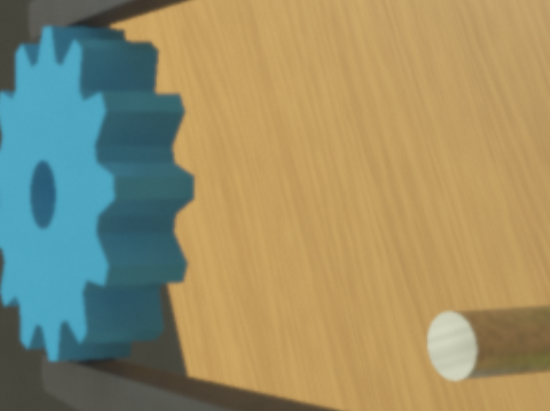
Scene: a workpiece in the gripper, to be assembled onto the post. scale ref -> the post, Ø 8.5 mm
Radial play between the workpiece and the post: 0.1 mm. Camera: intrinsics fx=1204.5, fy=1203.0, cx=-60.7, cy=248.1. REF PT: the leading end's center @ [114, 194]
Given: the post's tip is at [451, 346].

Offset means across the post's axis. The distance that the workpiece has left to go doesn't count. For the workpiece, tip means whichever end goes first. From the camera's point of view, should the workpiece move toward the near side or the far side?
Toward the near side.
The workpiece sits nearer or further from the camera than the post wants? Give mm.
Further, 18 mm.
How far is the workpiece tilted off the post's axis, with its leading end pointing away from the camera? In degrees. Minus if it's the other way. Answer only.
-1
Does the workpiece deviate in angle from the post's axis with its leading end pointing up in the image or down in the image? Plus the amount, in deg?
down, 1 degree
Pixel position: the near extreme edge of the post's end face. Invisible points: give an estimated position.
[476, 347]
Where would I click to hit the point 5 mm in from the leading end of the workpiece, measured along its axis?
[78, 194]
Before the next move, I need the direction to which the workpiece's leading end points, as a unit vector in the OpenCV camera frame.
[0.96, -0.02, 0.29]
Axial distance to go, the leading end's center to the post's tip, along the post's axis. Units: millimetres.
36 mm
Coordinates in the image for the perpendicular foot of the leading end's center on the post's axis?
[193, 366]
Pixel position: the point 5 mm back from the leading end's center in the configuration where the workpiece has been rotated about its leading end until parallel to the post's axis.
[79, 195]
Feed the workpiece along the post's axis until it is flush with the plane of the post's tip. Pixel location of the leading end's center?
[350, 187]
